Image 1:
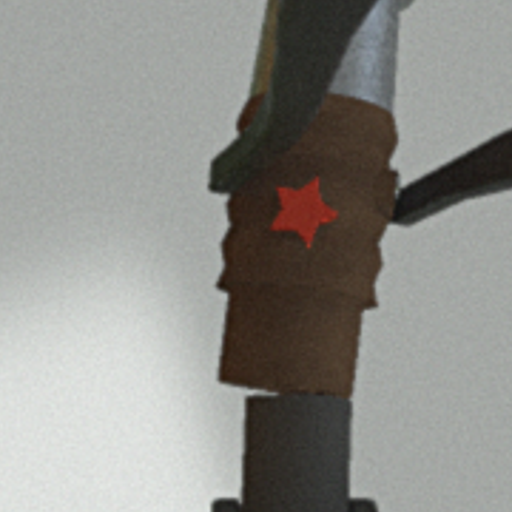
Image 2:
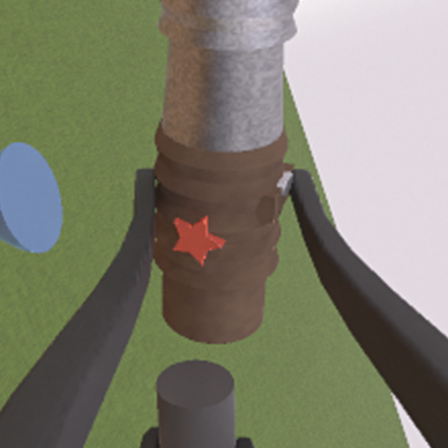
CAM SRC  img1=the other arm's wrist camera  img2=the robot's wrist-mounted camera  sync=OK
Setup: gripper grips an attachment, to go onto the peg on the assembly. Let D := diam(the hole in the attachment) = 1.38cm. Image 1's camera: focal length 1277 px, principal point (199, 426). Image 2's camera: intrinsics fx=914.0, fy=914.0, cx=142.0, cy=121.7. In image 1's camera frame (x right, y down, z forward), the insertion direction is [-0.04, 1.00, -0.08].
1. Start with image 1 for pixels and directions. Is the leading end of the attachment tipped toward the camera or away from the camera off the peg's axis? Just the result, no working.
away
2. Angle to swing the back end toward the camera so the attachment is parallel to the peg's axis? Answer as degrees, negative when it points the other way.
-3
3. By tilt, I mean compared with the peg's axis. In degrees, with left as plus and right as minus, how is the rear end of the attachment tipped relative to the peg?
-5°
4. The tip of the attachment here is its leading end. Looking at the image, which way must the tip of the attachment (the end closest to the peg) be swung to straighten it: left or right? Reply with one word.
right
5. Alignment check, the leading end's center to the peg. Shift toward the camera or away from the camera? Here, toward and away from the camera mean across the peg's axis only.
toward
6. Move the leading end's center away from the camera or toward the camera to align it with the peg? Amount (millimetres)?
toward, 16.4 mm
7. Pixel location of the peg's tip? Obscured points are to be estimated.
(298, 399)
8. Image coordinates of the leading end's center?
(284, 390)
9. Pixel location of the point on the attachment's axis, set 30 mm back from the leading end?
(312, 166)
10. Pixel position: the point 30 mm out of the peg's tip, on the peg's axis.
(307, 153)
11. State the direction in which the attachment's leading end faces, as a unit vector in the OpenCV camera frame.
[-0.13, 0.99, -0.02]
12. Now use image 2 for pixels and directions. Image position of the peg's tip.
(195, 383)
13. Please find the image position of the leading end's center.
(212, 312)
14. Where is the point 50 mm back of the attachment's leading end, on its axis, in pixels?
(225, 49)
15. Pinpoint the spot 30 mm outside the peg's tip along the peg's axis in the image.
(188, 217)
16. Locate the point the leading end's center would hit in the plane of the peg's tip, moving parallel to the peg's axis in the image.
(212, 326)
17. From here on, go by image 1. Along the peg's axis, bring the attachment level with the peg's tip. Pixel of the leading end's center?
(283, 412)
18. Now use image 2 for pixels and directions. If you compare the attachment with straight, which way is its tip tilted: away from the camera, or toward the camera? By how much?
Away from the camera, 4 degrees
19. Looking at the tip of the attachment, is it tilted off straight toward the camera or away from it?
Away
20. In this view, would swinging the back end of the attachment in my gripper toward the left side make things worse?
No
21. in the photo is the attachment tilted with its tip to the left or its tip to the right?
left
